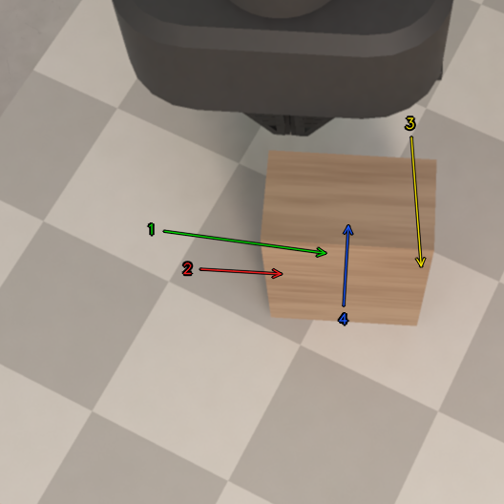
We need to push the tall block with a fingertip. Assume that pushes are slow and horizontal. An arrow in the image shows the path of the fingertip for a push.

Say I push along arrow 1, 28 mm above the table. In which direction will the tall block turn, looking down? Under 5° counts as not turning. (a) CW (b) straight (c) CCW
b
